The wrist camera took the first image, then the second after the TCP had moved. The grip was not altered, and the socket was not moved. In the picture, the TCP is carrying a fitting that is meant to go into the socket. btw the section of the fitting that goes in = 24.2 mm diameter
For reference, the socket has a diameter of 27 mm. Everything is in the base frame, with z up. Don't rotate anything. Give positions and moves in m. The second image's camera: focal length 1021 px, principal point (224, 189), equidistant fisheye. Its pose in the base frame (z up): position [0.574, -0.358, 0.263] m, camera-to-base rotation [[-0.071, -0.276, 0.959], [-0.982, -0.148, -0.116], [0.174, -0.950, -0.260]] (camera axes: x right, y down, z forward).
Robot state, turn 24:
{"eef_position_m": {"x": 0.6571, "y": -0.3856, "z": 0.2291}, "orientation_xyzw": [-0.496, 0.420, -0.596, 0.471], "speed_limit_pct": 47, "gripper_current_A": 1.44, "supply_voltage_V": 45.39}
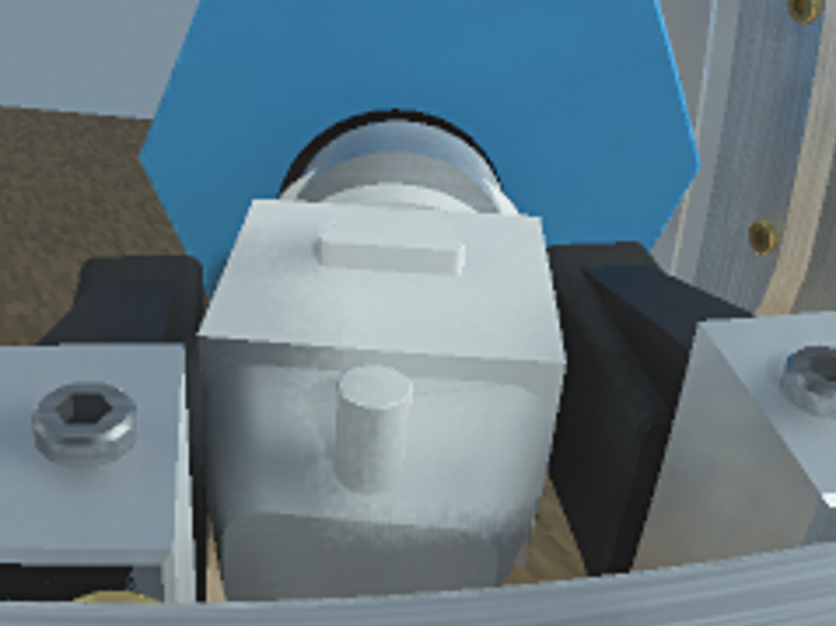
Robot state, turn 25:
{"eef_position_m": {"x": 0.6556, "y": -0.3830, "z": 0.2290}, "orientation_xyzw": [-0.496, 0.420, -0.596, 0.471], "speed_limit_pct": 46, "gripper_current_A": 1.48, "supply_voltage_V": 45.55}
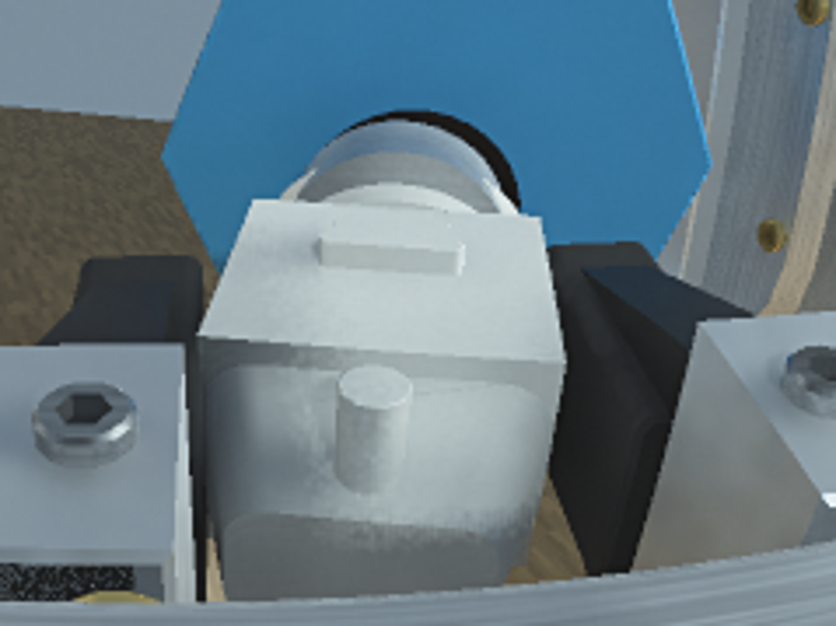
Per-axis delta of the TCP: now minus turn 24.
{"x": -0.0015, "y": 0.0026, "z": -0.0001}
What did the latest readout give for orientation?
[-0.496, 0.420, -0.596, 0.471]
